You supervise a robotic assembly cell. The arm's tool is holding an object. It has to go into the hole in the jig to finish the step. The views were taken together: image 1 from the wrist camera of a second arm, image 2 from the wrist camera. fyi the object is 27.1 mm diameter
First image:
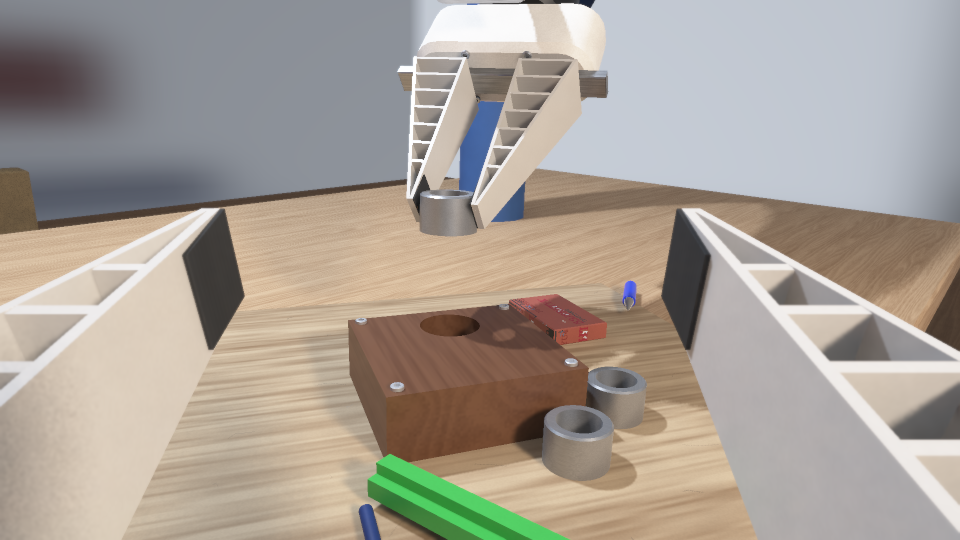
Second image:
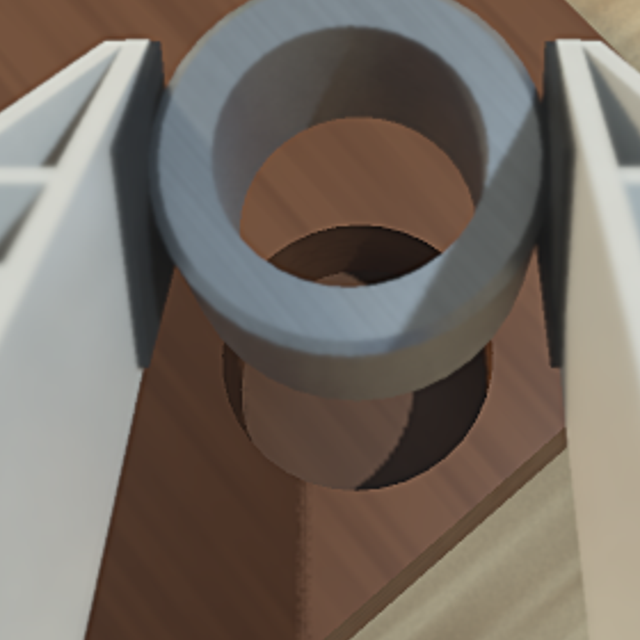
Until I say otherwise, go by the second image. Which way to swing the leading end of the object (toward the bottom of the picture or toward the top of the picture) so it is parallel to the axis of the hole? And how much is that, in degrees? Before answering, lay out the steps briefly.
Leading end at [358, 228]
10 mm back along its center line: [354, 188]
If it were straight, that would be at [352, 184]
The difference has a component of 3.4 px toward the bottom of the picture
At about 13.19 px/mm, that's 3.4 / 13.19 = 0.3 mm
Its back end leans asin(0.3 / 10) = 2° that way, so its leading end points toward the top of the picture
So: down, 2 degrees
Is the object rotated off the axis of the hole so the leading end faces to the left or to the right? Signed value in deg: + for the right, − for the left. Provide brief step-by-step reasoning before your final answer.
Leading end at [358, 228]
10 mm back along its center line: [354, 188]
If it were straight, that would be at [352, 184]
The difference has a component of 1.7 px to the right
At about 13.99 px/mm, that's 1.7 / 13.99 = 0.1 mm
Its back end leans asin(0.1 / 10) = 1° that way, so its leading end points to the left
So: -1
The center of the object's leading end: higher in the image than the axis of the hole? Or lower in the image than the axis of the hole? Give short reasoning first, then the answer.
Leading end at [358, 228], hole at [357, 353]
Gap along the axis ≈ 46.9 mm
Pushed straight in, it lands at [375, 361]
Its miss has a component of 7.5 px toward the bottom of the picture
Scale that way ≈ 9.04 px/mm
Offset = 7.5 / 9.04 = 0.8 mm
So: lower
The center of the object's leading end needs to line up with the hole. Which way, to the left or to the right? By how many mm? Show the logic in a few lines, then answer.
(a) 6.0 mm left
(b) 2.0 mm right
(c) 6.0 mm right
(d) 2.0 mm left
Leading end at [358, 228], hole at [357, 353]
Gap along the axis ≈ 46.9 mm
Pushed straight in, it lands at [375, 361]
Its miss has a component of 18.0 px to the right
Scale that way ≈ 9.21 px/mm
Offset = 18.0 / 9.21 = 2.0 mm
So: d
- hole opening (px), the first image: [449, 325]
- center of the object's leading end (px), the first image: [448, 230]
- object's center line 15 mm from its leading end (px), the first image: [448, 198]
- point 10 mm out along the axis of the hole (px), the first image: [450, 305]
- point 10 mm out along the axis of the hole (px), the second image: [353, 331]
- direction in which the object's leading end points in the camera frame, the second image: [-0.01, 0.31, 0.95]
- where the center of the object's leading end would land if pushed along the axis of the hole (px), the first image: [446, 323]
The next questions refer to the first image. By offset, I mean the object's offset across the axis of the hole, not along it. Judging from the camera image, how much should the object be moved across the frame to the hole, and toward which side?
1.5 mm toward the right
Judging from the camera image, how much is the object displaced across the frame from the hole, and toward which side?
1.5 mm toward the left
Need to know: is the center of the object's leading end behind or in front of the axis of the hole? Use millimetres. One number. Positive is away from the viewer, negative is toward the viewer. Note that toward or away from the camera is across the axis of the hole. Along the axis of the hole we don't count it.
1.5
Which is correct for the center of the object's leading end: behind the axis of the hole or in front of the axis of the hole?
behind
